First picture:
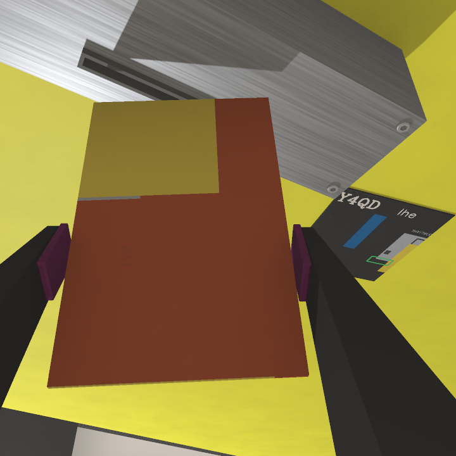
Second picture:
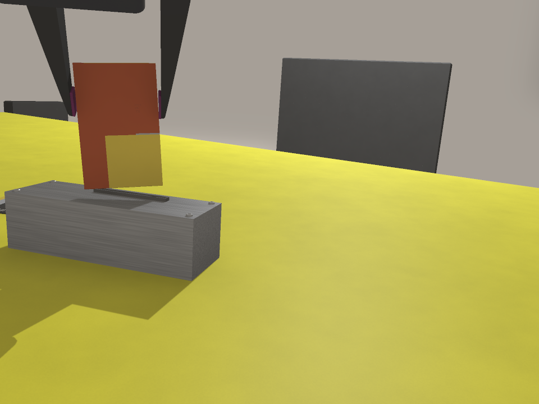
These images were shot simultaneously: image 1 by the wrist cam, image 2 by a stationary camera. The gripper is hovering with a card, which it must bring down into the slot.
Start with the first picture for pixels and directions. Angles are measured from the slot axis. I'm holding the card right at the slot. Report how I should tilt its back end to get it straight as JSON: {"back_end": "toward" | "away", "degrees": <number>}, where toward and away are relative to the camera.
{"back_end": "toward", "degrees": 2}
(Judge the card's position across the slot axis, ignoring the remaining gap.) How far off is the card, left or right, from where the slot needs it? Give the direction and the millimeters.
3.6 mm right
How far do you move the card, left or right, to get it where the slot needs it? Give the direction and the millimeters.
3.6 mm left
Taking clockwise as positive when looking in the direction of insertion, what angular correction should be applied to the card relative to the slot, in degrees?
29°
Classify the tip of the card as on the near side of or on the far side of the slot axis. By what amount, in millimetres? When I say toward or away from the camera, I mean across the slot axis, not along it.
4.2 mm to the near side
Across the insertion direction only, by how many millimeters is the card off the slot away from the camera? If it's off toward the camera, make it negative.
-4.2 mm
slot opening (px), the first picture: [170, 99]
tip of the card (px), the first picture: [181, 100]
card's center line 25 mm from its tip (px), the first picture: [181, 160]
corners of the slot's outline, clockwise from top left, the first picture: [84, 57], [247, 129], [242, 135], [82, 65]
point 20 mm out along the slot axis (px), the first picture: [163, 142]
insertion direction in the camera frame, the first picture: [0.02, -0.81, 0.59]
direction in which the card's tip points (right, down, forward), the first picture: [-0.05, -0.83, 0.55]
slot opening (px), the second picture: [130, 192]
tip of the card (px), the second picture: [124, 187]
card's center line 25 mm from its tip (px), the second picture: [121, 152]
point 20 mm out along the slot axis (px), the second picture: [130, 165]
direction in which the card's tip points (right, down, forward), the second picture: [0.01, 0.98, 0.21]
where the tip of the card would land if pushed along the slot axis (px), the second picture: [124, 193]
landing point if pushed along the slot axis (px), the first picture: [182, 91]
